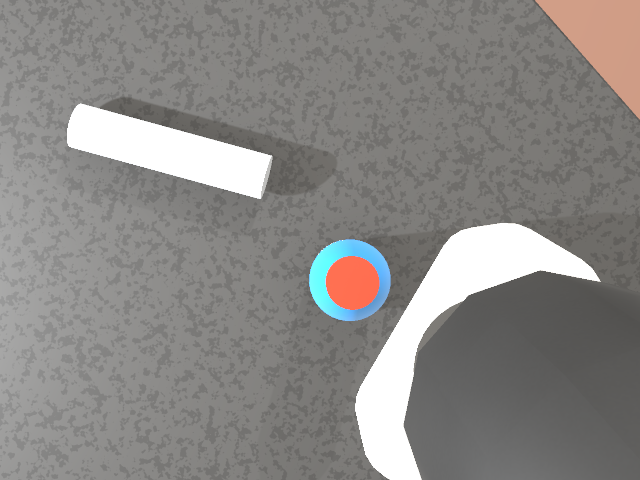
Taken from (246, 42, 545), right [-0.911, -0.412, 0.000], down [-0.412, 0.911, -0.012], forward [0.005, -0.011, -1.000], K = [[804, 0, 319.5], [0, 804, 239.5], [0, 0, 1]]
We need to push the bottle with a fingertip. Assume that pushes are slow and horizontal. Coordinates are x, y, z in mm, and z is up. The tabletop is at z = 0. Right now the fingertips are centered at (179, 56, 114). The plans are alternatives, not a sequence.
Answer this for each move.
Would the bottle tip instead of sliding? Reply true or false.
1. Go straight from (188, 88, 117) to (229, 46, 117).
true
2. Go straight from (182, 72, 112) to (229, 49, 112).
true
